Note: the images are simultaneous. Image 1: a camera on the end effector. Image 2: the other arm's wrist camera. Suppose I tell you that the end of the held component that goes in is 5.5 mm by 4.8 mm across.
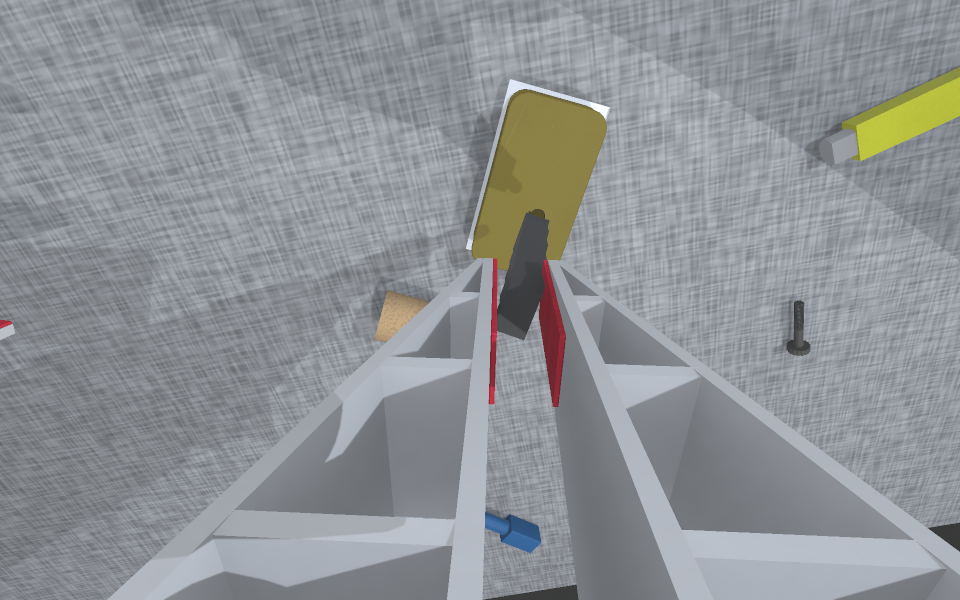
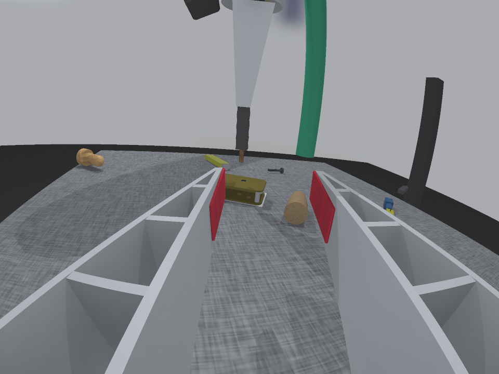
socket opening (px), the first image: (537,216)
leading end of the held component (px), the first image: (533,221)
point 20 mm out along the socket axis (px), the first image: (541,233)
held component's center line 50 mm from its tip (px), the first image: (523,275)
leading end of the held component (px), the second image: (241,162)
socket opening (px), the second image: (243,180)
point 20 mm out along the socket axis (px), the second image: (245,163)
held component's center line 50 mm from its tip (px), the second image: (243,116)
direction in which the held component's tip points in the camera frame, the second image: [-0.05, 0.87, 0.48]
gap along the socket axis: 22 mm
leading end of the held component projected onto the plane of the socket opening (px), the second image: (239,181)
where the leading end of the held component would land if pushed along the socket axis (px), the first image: (529,203)

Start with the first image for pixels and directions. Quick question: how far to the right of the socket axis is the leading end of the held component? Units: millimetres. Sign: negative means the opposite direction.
-2

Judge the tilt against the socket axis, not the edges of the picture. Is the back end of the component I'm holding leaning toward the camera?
Yes.

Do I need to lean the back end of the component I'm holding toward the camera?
No.

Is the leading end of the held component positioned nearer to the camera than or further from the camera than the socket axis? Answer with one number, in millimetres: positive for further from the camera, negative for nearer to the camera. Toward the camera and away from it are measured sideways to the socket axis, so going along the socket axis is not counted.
-6

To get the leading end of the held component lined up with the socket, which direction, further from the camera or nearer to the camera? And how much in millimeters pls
further, 6 mm

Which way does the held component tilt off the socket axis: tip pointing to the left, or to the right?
right

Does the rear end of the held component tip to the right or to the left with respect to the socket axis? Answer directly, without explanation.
left

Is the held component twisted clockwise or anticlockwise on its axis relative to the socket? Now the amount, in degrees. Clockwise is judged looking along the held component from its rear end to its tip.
clockwise, 2.8 deg
